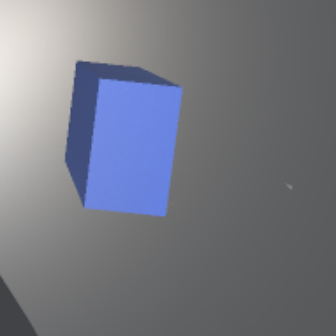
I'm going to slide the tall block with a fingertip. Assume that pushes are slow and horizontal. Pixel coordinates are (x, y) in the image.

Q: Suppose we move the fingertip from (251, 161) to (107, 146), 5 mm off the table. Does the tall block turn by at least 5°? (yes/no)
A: yes
